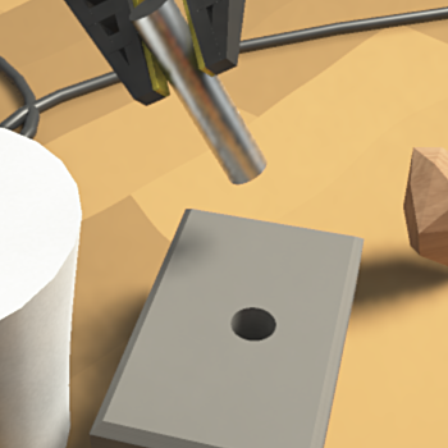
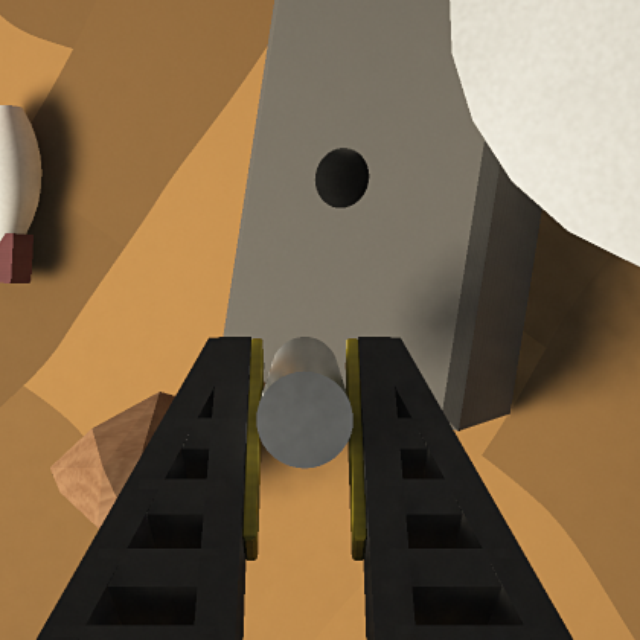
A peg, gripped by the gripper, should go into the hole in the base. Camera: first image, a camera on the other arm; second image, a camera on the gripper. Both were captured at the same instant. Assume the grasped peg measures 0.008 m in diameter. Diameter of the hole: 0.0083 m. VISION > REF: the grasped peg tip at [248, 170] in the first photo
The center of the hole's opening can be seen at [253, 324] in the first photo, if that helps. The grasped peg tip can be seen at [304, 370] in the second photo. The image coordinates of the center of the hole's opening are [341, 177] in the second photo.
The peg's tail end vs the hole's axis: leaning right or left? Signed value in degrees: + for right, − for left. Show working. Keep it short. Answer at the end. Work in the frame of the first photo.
Tip at [248, 170]
30 mm back along its center line: [168, 37]
If it were straight, that would be at [254, 24]
The difference has a component of 86.6 px left
At about 5.99 px/mm, that's 86.6 / 5.99 = 14.5 mm
Its tail end leans asin(14.5 / 30) = 29° that way, so its tip points right
Answer: -29

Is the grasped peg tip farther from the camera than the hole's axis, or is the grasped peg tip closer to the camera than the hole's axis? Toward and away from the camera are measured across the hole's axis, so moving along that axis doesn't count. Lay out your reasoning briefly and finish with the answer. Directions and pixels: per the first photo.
The first photo: tip at [248, 170], hole at [253, 324]
The second photo: tip at [304, 370], hole at [341, 177]
Let g be the gap along the axis, d the offset away from the first photo's camera, and s the offset to the right in the first photo
s ≈ -2.5 mm
In the first photo it looks 28.9 mm out along the axis: 0.67 g + 0.74 d + 0.01 s = 28.9
In the second photo it looks 23.3 mm across the axis (down is positive): 0.96 d + 0.28 s = 23.3
Solving: g = 15.6 mm, d = 25.0 mm
Answer: Farther

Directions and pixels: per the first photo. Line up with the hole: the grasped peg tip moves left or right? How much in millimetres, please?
2.5 mm right

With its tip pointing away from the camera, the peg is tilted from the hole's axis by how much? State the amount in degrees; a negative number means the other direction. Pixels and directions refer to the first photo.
-3
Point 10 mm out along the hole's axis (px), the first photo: [255, 285]
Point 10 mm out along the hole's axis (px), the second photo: [306, 169]
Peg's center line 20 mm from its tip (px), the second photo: [304, 392]
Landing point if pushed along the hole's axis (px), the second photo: [360, 362]
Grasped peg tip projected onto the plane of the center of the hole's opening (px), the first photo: [245, 231]
